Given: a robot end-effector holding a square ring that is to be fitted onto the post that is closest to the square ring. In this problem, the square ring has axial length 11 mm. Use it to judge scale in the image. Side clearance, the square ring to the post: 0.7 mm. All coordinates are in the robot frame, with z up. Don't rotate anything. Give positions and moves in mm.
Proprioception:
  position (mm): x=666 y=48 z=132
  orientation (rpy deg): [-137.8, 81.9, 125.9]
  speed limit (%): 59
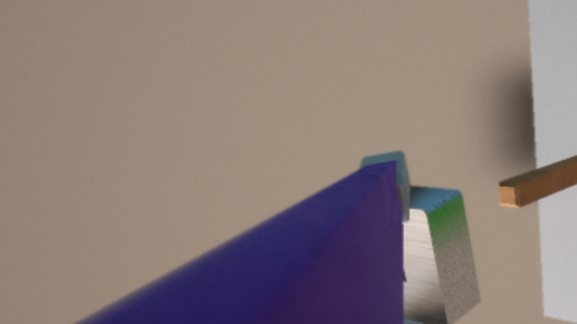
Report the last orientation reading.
[-137.8, 81.9, 125.9]
